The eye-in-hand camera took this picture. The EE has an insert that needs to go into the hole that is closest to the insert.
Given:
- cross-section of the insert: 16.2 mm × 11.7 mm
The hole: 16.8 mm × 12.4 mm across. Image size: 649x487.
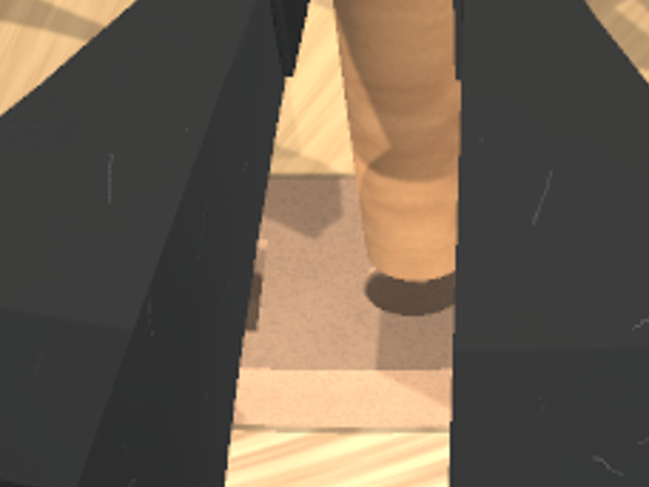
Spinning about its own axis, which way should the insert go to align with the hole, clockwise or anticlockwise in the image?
It should go anticlockwise.
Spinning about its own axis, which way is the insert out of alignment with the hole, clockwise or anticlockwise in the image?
It's out clockwise.
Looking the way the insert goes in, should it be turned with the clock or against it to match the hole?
Against it
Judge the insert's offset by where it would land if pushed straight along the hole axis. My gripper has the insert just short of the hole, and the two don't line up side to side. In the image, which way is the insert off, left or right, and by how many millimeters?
Right, 0.9 mm
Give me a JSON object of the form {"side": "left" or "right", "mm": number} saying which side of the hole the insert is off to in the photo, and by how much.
{"side": "right", "mm": 0.9}
